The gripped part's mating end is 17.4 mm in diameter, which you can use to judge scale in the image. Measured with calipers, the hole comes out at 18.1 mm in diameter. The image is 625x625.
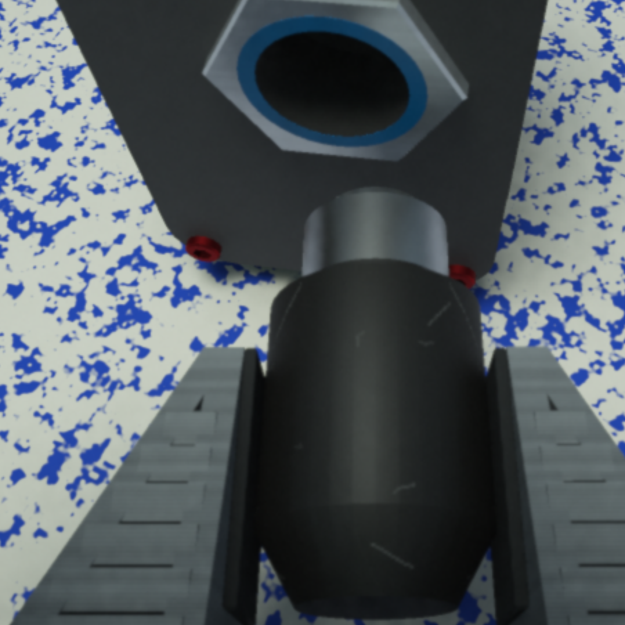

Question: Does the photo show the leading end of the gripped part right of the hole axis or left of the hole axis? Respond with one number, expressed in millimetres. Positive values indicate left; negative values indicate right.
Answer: -8
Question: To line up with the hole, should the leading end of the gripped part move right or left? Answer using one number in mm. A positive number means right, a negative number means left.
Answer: -8
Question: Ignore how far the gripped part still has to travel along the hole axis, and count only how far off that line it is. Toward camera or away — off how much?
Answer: 12 mm away from the camera.
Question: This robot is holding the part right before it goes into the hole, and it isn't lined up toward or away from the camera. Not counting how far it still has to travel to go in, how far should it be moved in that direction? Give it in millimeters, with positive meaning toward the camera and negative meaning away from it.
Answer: +12 mm
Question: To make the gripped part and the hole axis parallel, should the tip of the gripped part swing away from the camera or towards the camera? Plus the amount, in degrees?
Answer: 3.3° towards
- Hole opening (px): x=331, y=88
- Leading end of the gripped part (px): x=375, y=215
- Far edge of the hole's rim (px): x=325, y=134
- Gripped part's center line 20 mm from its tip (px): x=375, y=364
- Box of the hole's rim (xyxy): [254, 30, 409, 136]
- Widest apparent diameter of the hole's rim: 158 px
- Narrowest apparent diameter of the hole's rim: 101 px
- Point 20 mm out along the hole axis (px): x=299, y=235
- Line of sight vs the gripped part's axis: 56.1°
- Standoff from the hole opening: 8 mm
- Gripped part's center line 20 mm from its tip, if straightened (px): x=349, y=364
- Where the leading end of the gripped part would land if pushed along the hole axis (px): x=384, y=161
